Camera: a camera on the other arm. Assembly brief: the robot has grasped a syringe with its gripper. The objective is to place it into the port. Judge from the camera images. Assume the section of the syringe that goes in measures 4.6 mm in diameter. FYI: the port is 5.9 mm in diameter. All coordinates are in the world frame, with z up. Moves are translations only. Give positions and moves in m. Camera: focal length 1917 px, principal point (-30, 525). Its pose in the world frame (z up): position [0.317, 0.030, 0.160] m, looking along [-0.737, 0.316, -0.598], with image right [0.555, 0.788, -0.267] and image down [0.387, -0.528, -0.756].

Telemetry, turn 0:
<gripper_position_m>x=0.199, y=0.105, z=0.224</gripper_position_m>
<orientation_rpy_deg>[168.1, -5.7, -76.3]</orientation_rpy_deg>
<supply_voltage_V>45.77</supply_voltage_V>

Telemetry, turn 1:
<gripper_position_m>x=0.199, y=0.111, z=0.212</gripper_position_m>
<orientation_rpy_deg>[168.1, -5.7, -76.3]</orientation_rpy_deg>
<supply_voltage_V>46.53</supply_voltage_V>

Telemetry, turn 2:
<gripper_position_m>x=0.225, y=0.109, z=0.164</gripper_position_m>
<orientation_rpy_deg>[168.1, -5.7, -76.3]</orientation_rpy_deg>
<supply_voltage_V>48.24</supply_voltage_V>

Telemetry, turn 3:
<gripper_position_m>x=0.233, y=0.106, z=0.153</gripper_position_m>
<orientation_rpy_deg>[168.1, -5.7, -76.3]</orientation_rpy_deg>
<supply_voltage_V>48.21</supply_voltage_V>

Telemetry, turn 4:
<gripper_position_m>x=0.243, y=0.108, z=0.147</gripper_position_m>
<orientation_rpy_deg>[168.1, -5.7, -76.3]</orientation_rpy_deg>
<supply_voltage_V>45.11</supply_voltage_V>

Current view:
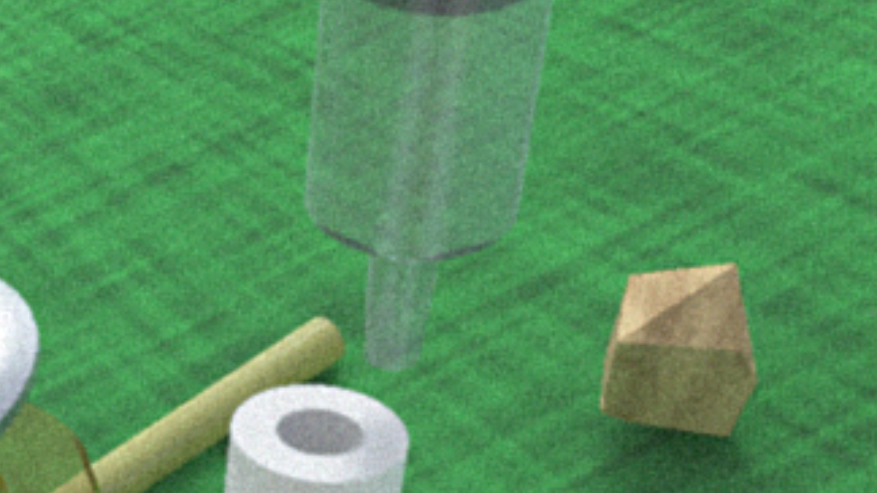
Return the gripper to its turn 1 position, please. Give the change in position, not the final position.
x=-0.044, y=0.003, z=0.065
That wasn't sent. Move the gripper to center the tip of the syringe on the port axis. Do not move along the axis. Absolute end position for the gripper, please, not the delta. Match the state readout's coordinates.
x=0.244, y=0.102, z=0.149
